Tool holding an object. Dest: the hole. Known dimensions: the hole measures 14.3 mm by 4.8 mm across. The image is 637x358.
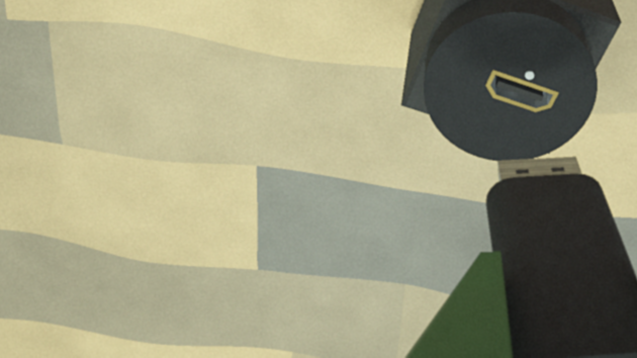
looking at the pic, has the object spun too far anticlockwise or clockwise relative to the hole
anticlockwise

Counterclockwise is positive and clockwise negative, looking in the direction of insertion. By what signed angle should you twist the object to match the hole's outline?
-23°

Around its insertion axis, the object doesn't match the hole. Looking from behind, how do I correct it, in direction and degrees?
Clockwise by 23°

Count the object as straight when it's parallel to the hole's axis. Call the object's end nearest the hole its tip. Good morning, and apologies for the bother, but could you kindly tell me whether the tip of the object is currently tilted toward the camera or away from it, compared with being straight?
Away

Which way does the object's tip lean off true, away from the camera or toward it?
Away

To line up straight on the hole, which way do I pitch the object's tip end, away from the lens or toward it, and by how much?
Toward the lens, 5°

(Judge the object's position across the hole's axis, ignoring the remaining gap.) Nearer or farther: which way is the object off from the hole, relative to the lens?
Nearer

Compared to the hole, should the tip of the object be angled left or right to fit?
Right.

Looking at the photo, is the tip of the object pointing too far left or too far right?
It's pointing too far left.

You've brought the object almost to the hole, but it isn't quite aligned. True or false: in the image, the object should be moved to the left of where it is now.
True

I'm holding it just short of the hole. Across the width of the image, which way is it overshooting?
To the right.

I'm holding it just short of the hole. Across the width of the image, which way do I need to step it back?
To the left.
